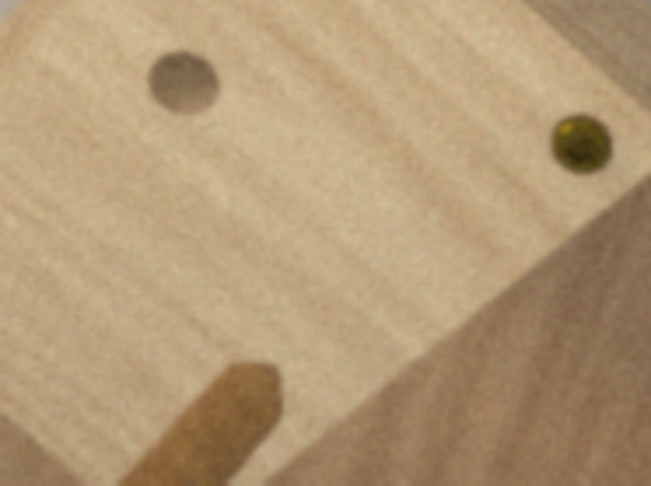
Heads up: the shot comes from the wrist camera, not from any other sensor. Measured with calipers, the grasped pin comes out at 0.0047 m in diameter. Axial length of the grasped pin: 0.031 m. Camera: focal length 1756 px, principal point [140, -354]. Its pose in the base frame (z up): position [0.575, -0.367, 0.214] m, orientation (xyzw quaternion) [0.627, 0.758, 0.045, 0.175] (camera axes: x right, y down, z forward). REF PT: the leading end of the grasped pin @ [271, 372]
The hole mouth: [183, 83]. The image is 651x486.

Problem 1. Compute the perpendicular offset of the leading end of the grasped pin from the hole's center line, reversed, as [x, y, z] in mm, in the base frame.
[0.0, -11.7, 0.0]
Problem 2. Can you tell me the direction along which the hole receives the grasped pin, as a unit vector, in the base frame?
[0.00, 0.00, -1.00]
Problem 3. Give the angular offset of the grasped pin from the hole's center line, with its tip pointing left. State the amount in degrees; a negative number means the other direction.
-20
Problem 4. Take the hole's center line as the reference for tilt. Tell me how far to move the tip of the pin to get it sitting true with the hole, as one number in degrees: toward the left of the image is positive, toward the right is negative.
20°
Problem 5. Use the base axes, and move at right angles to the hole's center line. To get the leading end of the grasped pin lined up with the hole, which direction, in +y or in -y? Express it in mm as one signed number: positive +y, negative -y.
-11.7
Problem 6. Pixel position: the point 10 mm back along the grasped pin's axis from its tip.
[193, 460]
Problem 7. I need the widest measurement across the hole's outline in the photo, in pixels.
74
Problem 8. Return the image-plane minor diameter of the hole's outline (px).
63
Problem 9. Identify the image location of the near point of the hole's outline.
[191, 52]
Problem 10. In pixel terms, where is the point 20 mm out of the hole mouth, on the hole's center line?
[131, 229]
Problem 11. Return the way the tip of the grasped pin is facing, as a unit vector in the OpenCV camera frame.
[0.53, -0.19, 0.83]
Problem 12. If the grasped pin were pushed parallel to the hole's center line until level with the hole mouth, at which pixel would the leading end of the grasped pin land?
[323, 119]
